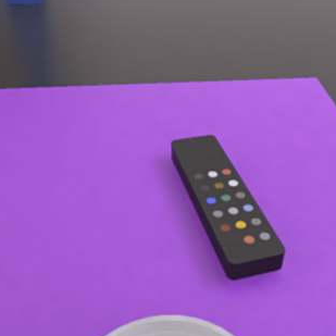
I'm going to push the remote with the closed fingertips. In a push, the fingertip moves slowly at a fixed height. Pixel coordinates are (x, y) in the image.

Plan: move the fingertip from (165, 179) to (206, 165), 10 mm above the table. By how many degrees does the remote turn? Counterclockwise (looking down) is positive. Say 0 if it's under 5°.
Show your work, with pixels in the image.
In the image, it goes mostly right.
The center of mass is at (220, 197).
The push's line passes above the center of mass.
Pushing right, above the center of mass, turns it clockwise.
Answer: -24
